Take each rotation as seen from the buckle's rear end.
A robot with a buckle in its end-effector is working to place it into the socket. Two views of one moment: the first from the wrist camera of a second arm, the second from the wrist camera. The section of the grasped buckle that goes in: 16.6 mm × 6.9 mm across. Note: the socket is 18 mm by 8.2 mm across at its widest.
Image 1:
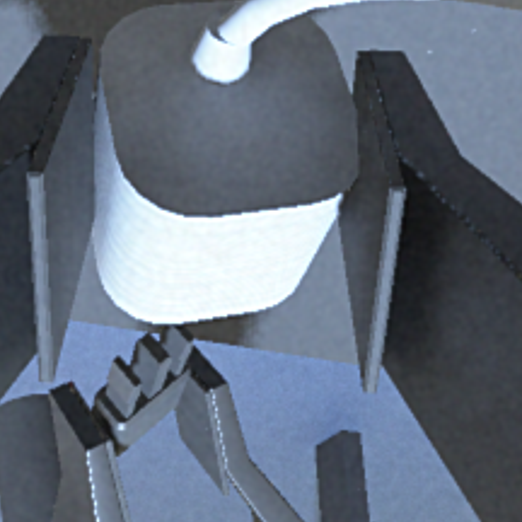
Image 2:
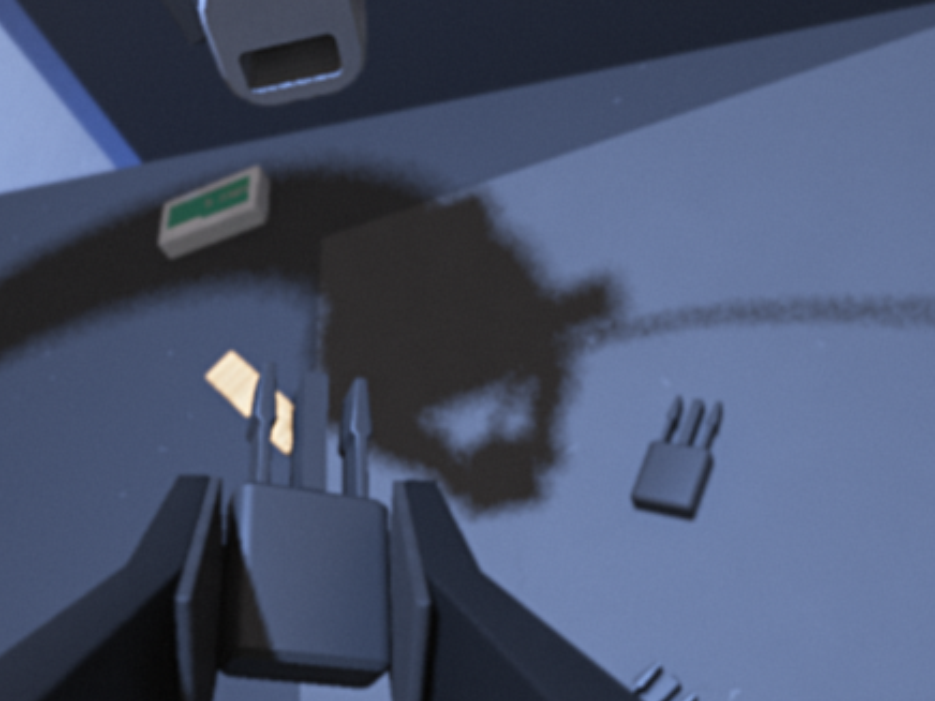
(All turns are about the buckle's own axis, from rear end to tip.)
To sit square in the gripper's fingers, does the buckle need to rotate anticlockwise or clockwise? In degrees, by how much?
Anticlockwise, 15 deg

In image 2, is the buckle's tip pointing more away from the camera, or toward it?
Away

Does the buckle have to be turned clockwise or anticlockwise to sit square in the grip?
Anticlockwise
